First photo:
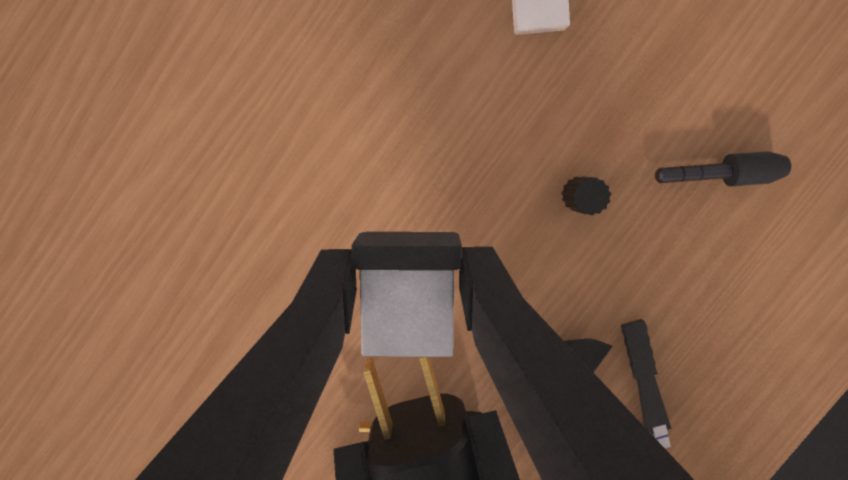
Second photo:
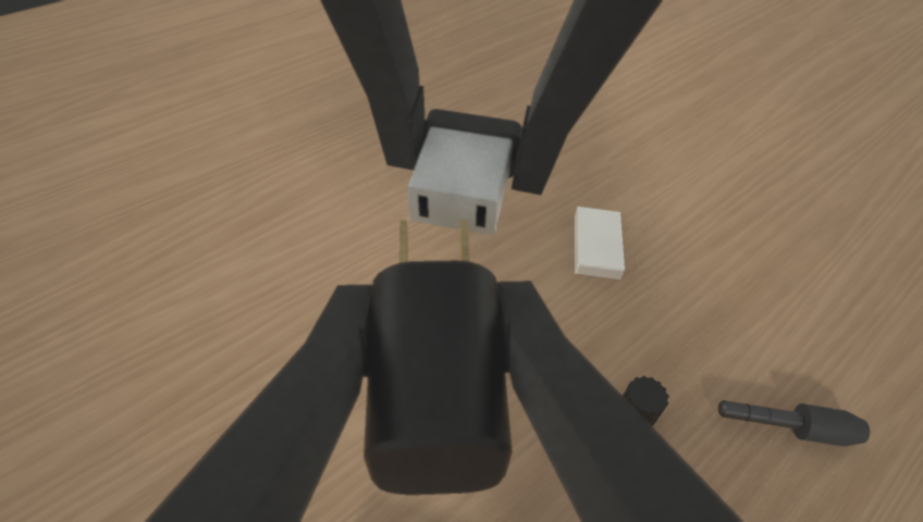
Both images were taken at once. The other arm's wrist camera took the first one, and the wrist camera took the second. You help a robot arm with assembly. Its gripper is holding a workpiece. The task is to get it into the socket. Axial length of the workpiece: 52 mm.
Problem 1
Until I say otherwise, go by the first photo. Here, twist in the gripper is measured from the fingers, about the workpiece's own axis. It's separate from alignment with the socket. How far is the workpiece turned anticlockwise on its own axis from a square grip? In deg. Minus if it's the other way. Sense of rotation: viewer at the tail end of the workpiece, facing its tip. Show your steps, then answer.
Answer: Across its tip, its midline runs from (364, 364) to (425, 349)
Square in the fingers, that would run from (364, 364) to (425, 349)
So it's rolled about 0°
So: 0
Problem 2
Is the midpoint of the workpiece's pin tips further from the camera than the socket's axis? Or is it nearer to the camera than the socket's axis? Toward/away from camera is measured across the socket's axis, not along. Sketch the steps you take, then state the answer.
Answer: The first photo: tip at (394, 356), socket at (408, 345)
The second photo: tip at (433, 227), socket at (452, 211)
Let g be the gap along the axis, d the offset away from the first photo's camera, and s the offset to the right in the first photo
s ≈ -3.1 mm
In the first photo it looks 2.5 mm out along the axis: 0.92 g - 0.4 d - 0.01 s = 2.5
In the second photo it looks 4.5 mm out along the axis: 0.77 g + 0.63 d - 0.09 s = 4.5
Solving: g = 3.7 mm, d = 2.2 mm
So: Further
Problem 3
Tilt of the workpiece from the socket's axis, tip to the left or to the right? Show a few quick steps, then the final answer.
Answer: Tip at (394, 356)
30 mm back along its center line: (428, 470)
If it were straight, that would be at (396, 475)
The difference has a component of 32.6 px to the right
At about 4.24 px/mm, that's 32.6 / 4.24 = 7.7 mm
Its tail end leans asin(7.7 / 30) = 15° that way, so its tip points to the left
So: Left
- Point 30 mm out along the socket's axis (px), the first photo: (409, 466)
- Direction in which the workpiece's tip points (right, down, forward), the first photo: [-0.26, -0.94, -0.22]
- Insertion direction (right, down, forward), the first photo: [0.00, -0.98, -0.22]
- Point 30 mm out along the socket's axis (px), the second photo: (416, 330)
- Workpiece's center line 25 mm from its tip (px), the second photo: (435, 329)
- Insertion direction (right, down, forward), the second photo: [0.21, -0.79, 0.58]
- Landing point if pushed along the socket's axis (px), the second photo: (437, 215)
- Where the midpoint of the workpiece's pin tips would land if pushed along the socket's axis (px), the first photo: (394, 341)
